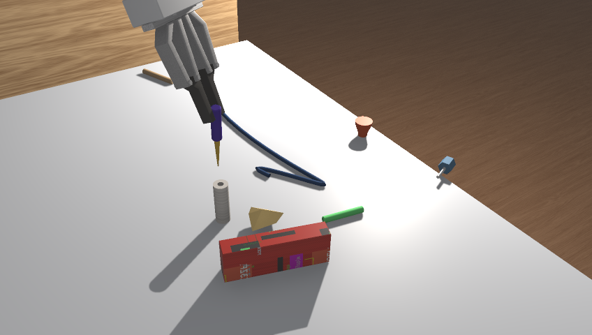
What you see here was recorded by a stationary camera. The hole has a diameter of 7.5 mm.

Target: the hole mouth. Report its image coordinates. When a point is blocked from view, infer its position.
[220, 184]
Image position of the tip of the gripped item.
[218, 165]
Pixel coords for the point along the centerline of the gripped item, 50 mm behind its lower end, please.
[216, 132]
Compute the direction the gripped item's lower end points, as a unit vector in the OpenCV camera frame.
[-0.06, 0.72, 0.69]
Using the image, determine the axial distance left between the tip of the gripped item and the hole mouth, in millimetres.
26.9 mm
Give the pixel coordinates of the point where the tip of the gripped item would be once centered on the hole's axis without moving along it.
[219, 165]
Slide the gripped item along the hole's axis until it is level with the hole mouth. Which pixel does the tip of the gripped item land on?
[219, 184]
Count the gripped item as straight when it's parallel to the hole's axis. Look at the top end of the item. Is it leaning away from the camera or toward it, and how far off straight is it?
Toward the camera, 8.1 degrees
